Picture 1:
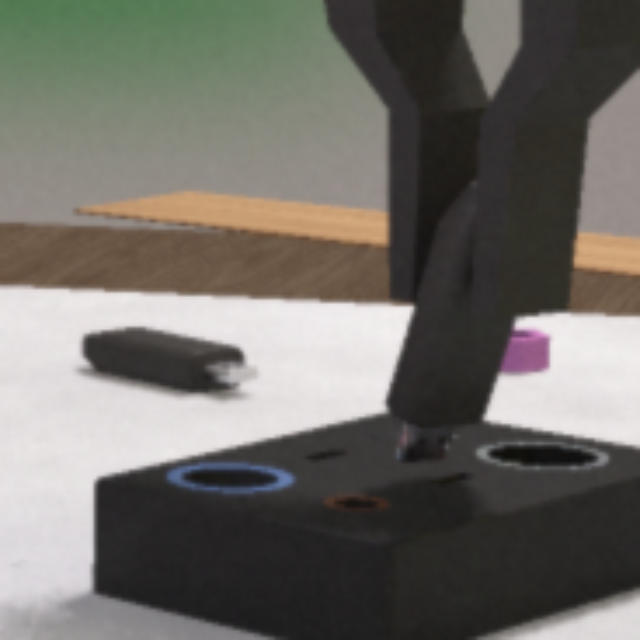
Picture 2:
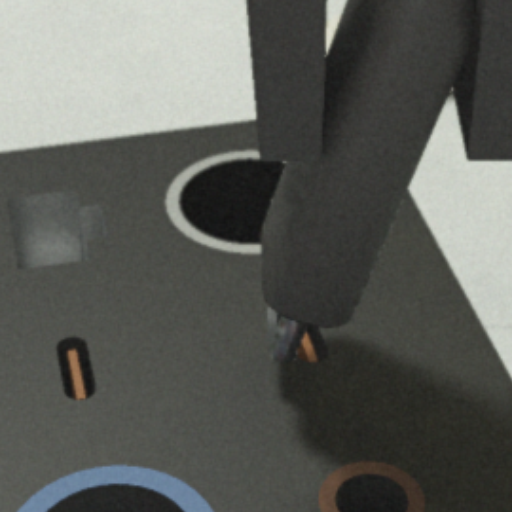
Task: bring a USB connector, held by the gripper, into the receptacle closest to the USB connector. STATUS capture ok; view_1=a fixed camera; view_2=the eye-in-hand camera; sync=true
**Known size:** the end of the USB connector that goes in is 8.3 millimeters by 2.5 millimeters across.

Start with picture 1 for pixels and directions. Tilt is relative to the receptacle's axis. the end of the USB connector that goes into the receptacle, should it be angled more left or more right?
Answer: right
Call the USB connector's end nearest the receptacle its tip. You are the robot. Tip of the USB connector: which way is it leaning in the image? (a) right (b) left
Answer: b
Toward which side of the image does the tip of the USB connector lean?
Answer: Left
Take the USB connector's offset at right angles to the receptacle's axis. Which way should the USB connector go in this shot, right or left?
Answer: It should go right.
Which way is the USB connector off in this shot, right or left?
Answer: It's off to the left.
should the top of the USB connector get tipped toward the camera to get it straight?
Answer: no
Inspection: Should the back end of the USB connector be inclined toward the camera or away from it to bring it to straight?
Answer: The back end should be inclined 11° away from the camera.
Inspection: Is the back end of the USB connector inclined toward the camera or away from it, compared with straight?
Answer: The back end is inclined 11° toward the camera.
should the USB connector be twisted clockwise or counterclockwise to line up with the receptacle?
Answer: counterclockwise
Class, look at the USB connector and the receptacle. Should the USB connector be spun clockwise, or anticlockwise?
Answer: anticlockwise
